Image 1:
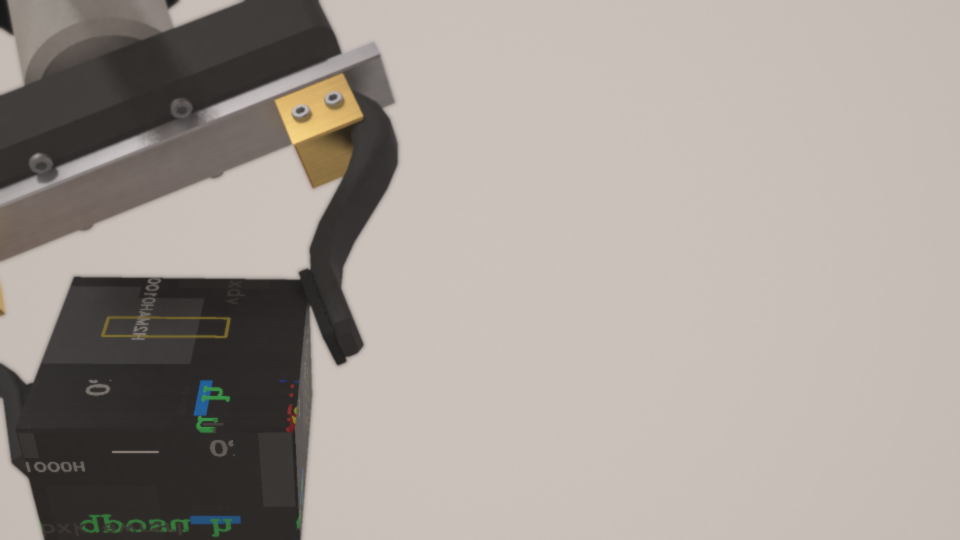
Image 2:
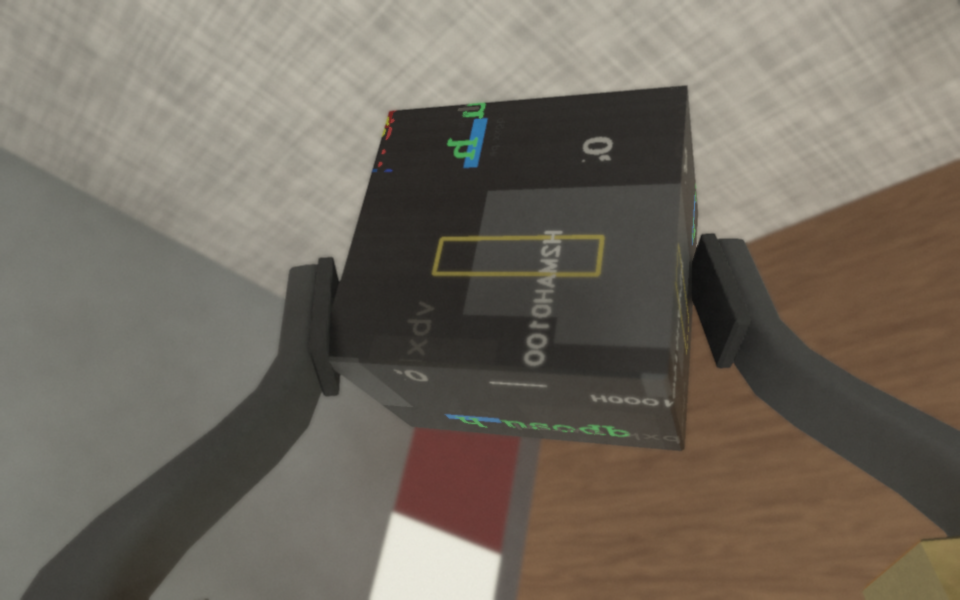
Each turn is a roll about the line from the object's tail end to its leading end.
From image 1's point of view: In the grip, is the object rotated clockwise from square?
yes
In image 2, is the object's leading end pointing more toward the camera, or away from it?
away
